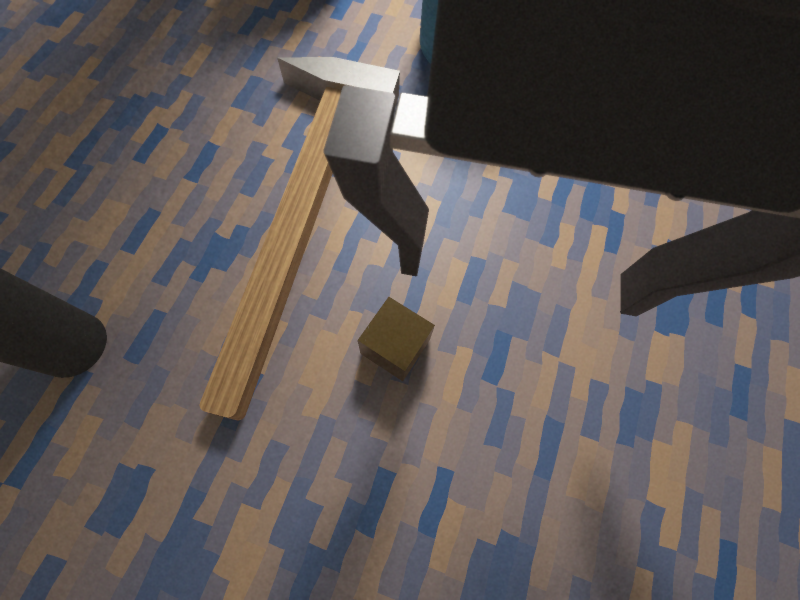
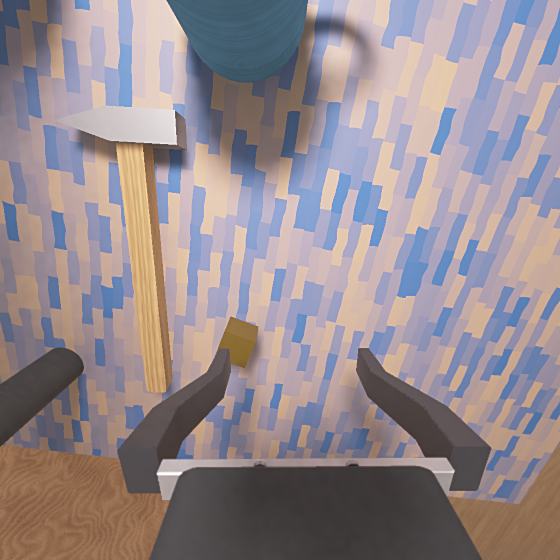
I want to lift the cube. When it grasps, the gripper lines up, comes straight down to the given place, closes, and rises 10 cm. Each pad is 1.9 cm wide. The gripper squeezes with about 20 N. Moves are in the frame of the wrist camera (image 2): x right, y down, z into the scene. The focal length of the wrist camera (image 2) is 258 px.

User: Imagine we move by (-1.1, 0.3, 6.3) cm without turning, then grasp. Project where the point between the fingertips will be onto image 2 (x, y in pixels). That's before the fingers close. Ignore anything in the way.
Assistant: (278, 341)

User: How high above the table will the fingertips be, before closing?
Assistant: 1.5 cm

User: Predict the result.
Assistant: A finger hits the cube on the way in.

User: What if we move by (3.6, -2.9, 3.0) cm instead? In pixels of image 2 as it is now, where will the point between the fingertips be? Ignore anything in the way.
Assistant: (337, 311)

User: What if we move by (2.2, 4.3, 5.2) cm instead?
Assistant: (315, 390)

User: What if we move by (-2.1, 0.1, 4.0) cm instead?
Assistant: (266, 346)

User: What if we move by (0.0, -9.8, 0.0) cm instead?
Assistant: (293, 213)

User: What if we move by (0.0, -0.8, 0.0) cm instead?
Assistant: (293, 348)

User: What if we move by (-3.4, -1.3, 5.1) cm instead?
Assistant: (251, 326)

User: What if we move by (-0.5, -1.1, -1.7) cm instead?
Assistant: (286, 351)
